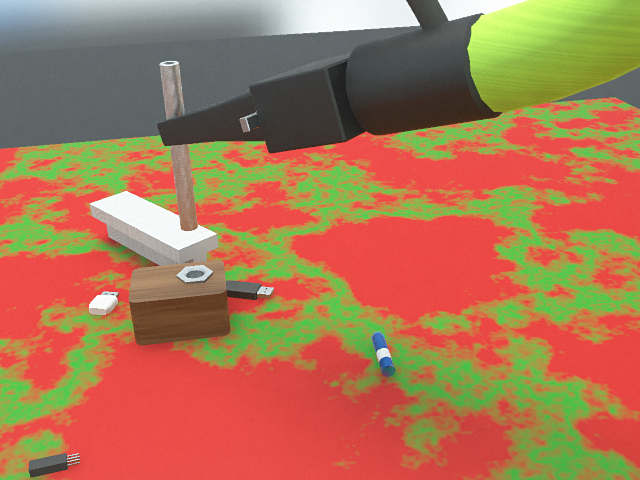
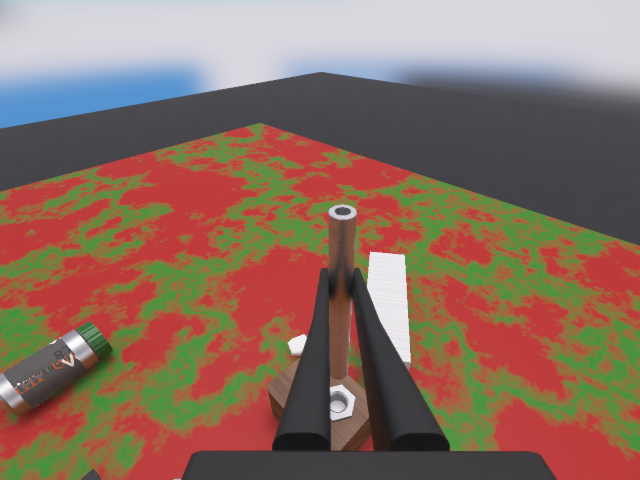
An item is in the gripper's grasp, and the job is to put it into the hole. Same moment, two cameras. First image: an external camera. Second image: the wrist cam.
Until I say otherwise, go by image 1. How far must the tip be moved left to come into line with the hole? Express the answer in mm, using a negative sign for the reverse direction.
0.0
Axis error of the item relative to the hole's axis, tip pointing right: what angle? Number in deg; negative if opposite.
0.1
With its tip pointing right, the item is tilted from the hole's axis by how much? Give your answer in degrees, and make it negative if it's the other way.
0.1
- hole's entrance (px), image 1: [194, 273]
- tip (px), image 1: [189, 227]
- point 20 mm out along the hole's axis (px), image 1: [192, 251]
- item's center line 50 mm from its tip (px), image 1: [181, 167]
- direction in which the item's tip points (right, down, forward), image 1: [0.03, 0.89, 0.45]
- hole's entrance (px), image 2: [337, 401]
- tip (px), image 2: [338, 370]
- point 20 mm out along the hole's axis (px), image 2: [337, 387]
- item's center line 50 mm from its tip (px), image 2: [339, 322]
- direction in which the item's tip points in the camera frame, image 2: [0.01, 0.82, 0.58]
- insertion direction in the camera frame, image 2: [0.01, 0.82, 0.58]
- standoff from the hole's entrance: 40.7 mm
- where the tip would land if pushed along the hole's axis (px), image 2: [337, 401]
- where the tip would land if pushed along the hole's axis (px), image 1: [194, 273]
